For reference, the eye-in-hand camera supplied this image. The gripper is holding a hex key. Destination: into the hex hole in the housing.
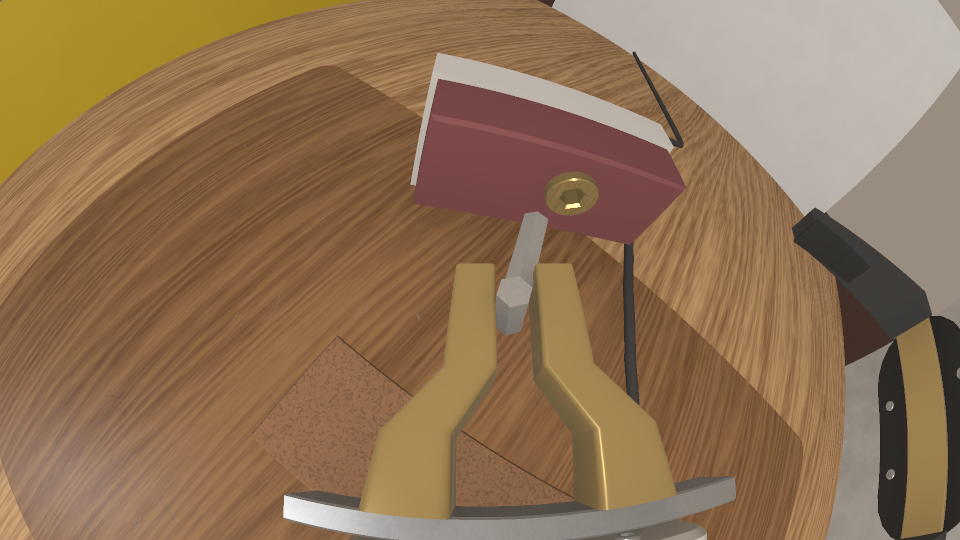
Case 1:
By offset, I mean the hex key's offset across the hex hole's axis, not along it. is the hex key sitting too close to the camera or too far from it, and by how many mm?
too close to the camera, 7.9 mm
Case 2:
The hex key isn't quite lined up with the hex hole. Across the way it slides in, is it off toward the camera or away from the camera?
toward
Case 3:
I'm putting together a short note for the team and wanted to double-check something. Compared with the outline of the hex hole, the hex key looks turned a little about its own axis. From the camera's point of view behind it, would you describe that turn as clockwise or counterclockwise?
Counterclockwise
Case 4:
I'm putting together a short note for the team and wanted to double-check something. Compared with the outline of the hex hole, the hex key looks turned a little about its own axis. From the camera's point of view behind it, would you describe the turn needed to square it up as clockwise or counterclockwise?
Clockwise
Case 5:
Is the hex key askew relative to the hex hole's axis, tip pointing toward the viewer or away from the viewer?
Away
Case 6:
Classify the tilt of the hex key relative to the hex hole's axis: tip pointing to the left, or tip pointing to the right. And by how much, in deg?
Right, 15.0 deg
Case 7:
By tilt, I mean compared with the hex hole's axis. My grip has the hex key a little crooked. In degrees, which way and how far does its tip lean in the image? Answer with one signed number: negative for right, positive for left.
-15.0°
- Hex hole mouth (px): (572, 198)
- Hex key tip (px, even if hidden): (535, 219)
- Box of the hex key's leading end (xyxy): [525, 211, 546, 227]
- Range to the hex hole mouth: 11.4 cm
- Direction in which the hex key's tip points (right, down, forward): [0.28, -0.80, 0.53]
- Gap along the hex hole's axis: 12.4 mm
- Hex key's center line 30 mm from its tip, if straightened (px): (546, 317)
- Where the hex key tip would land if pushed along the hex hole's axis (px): (531, 188)
